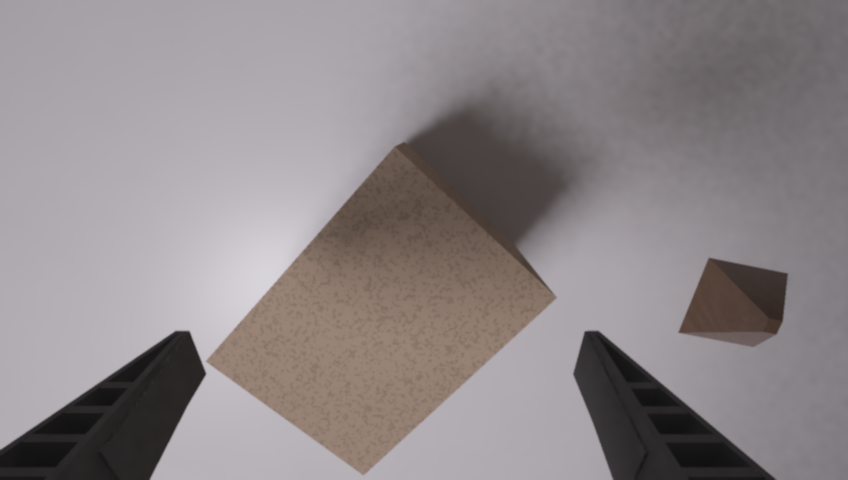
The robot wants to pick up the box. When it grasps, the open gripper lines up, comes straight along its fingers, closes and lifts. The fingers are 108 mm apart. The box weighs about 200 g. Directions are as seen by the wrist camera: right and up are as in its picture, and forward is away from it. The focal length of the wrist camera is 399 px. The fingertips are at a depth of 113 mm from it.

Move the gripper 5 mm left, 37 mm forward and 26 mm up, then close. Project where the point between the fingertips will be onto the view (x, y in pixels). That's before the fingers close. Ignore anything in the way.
(383, 255)

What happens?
The fingers miss it, and close on air.
